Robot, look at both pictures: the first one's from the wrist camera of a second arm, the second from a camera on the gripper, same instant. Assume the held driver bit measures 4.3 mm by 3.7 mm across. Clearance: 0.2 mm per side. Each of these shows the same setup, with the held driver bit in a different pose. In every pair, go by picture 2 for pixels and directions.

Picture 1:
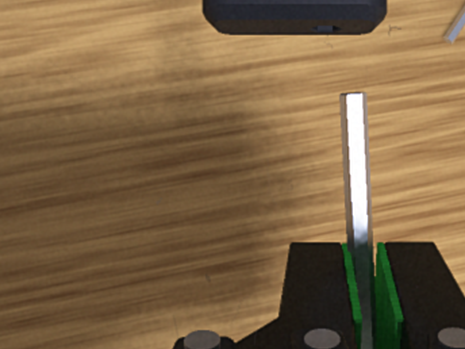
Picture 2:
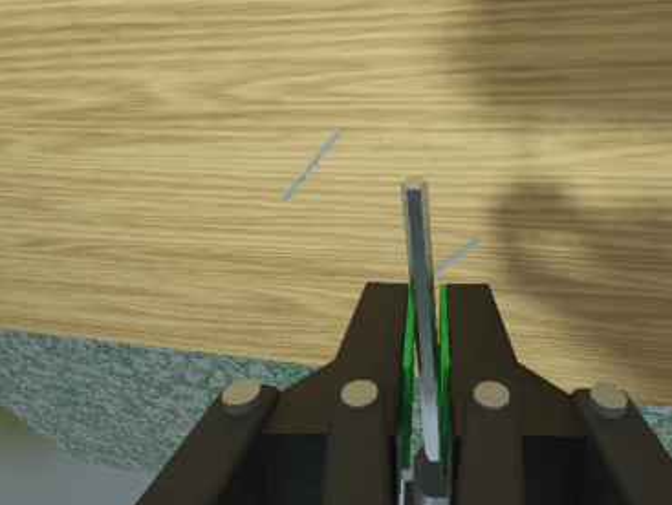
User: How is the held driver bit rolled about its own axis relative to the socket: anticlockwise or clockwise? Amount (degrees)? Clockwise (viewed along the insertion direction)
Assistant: 1° clockwise
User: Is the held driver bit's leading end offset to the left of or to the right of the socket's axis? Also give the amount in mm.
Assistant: 4.1 mm left
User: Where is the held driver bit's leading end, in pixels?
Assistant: (435, 453)

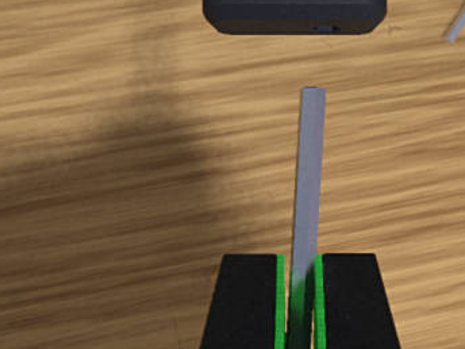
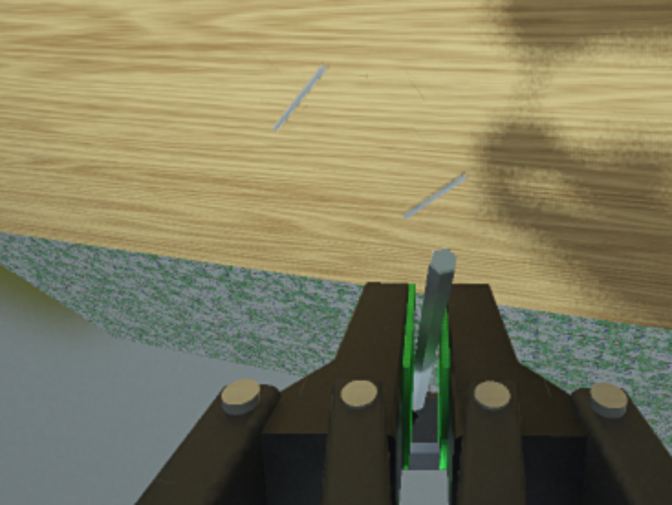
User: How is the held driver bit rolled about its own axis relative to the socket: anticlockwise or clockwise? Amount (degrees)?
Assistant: 17° anticlockwise
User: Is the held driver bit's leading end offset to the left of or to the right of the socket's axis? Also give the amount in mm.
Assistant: 1.9 mm right
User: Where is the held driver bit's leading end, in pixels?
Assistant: (416, 401)
